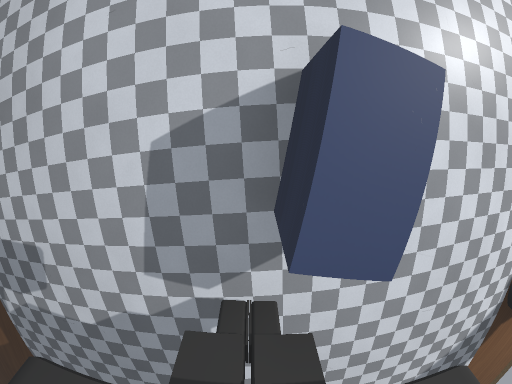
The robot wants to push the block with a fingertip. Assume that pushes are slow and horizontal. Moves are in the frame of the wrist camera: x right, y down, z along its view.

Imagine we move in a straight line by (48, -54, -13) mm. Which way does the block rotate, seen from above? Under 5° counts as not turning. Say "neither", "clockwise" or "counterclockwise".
counterclockwise

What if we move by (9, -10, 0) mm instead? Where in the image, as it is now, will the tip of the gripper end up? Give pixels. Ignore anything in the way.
(269, 289)
